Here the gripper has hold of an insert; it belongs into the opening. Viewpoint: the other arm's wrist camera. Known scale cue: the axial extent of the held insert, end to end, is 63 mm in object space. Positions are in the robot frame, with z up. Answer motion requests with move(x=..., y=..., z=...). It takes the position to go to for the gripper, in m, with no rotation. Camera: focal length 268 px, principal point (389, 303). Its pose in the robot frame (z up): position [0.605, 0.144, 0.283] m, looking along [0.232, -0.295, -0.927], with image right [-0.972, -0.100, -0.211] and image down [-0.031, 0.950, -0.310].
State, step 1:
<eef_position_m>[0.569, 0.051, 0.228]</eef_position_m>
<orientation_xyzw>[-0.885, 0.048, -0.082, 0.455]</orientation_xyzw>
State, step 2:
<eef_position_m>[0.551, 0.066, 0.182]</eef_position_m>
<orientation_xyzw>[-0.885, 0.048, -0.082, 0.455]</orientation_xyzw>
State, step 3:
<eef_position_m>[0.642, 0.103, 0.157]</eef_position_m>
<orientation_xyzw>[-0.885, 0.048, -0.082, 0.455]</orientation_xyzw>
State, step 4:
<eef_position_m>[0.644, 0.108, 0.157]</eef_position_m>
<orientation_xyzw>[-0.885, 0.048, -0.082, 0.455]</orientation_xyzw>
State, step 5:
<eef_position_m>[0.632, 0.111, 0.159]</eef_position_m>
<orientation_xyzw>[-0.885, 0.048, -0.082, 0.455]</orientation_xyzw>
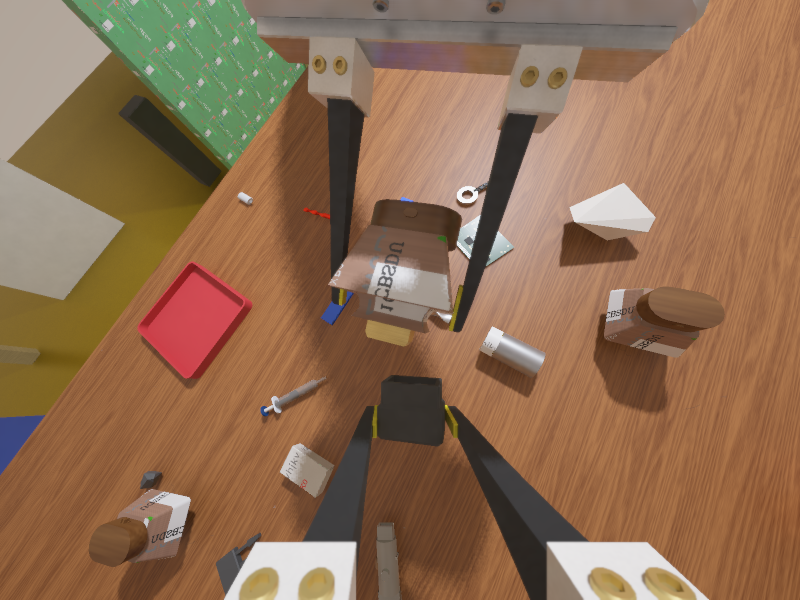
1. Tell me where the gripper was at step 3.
[0.642, 0.103, 0.157]
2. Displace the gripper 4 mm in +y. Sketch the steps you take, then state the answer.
Now at [0.632, 0.111, 0.159]
Move by [0.000, 0.004, 0.000]
x: 0.632 + 0.000 = 0.632
y: 0.111 + 0.004 = 0.115
z: 0.159 + 0.000 = 0.159
Final answer: move(x=0.632, y=0.115, z=0.159)
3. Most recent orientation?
[-0.885, 0.048, -0.082, 0.455]
